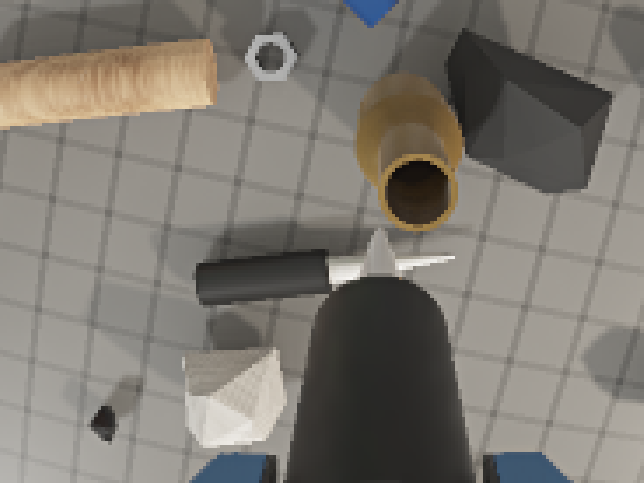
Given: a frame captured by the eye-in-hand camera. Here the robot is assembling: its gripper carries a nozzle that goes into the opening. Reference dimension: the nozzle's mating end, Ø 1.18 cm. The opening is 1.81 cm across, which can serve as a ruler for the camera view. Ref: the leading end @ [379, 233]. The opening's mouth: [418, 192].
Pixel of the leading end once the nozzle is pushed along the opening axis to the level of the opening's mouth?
[379, 171]
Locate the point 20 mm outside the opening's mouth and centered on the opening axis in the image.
[422, 210]
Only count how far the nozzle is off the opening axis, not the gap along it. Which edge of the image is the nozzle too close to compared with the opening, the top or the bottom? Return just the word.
top
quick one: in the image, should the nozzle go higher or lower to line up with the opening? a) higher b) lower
b
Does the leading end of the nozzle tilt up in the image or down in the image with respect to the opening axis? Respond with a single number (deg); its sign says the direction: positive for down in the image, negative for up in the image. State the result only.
-1
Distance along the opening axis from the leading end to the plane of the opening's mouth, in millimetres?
Can't tell exactly from nearly end-on: about 49 to 75 mm. A side view would settle it.
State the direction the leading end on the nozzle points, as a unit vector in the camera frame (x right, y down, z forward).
[0.00, -0.19, 0.98]
